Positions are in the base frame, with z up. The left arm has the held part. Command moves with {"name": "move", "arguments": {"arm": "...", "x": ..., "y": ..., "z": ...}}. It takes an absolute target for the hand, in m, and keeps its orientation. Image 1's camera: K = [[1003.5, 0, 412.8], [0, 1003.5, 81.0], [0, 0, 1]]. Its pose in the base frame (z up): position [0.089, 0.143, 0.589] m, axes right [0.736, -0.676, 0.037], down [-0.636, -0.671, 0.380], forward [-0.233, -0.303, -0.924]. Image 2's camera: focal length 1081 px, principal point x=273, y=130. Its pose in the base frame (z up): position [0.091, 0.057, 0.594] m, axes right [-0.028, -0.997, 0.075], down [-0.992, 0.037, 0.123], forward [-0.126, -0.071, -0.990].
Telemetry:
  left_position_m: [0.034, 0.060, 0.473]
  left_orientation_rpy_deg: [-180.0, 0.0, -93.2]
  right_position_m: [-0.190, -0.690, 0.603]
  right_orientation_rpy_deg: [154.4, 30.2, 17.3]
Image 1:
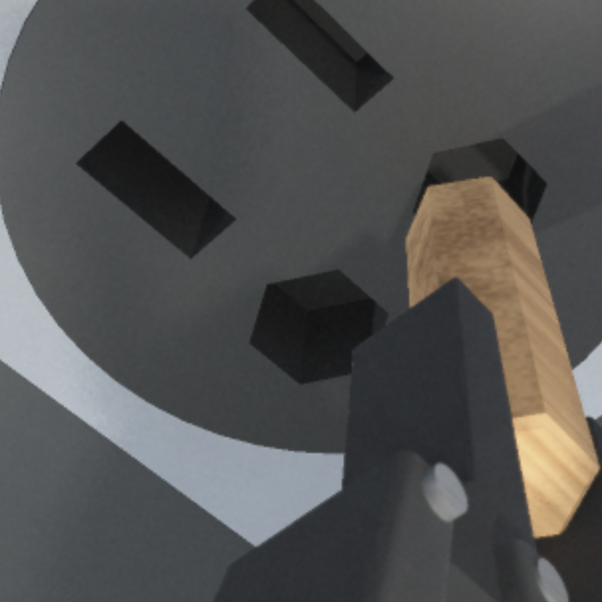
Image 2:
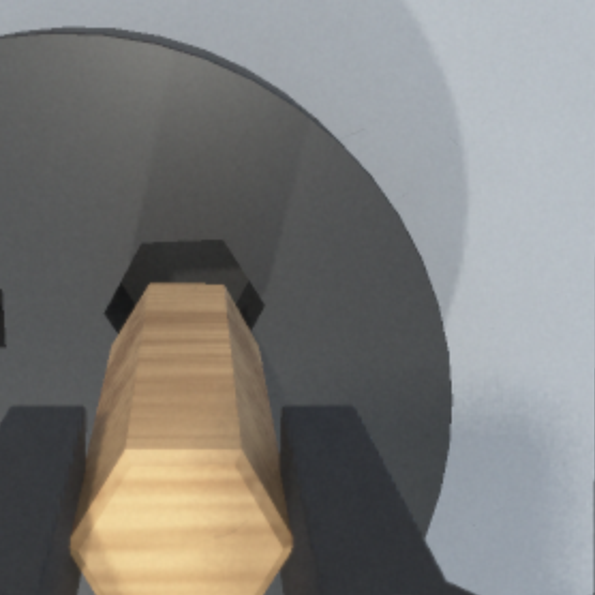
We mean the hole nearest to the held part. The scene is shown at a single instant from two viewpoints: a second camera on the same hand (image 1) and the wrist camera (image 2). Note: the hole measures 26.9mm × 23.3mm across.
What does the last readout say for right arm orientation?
[154.4, 30.2, 17.3]

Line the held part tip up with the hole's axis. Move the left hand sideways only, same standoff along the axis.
{"name": "move", "arguments": {"arm": "left", "x": 0.038, "y": 0.060, "z": 0.473}}

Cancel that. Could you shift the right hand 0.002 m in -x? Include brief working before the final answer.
Now at [-0.190, -0.690, 0.603]
Move by [-0.002, 0.000, 0.000]
x: -0.190 - 0.002 = -0.192
y: -0.690 + 0.000 = -0.690
z: 0.603 + 0.000 = 0.603
Answer: {"name": "move", "arguments": {"arm": "right", "x": -0.192, "y": -0.690, "z": 0.603}}
